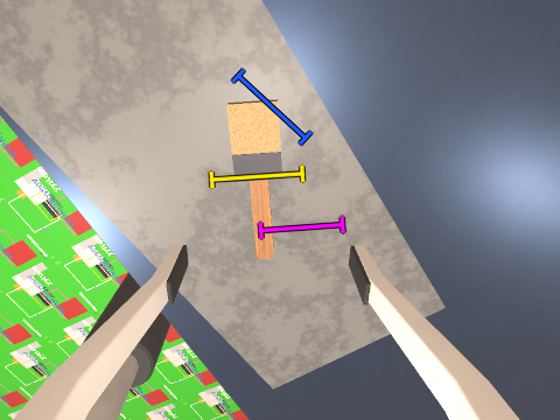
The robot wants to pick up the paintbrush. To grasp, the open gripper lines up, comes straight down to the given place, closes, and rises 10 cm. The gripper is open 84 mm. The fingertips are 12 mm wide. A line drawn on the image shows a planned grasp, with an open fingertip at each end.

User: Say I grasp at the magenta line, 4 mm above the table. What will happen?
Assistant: A finger hits the paintbrush on the way in.
